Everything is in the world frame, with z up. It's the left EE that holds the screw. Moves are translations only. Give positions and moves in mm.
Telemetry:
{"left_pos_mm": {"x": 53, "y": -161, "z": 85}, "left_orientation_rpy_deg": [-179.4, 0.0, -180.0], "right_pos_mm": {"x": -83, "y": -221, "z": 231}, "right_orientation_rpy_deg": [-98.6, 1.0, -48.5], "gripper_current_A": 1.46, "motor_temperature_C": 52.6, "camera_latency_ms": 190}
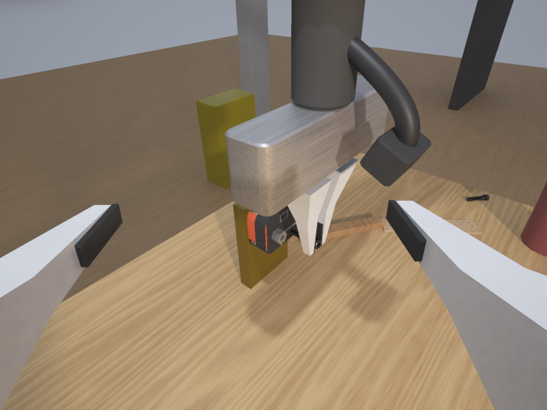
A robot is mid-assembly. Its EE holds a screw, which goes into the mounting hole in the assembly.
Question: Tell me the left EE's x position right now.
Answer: 53 mm
